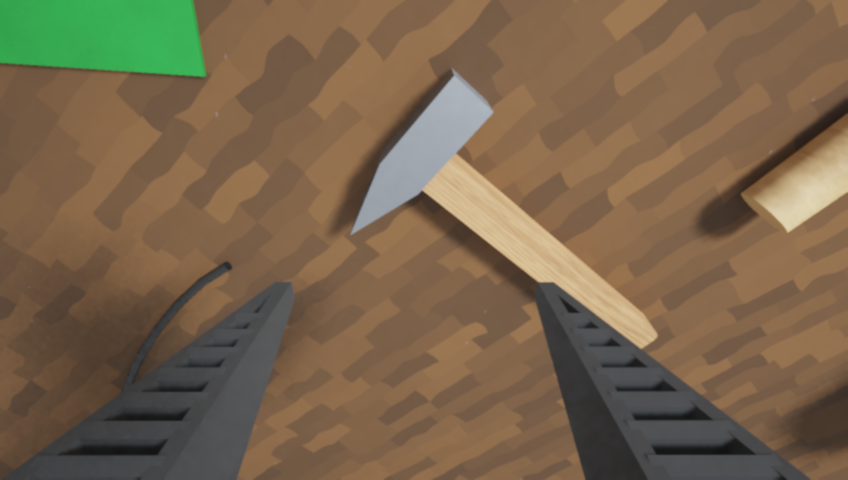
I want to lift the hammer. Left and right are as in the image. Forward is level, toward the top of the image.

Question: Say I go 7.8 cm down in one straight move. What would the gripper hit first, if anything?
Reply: Nothing
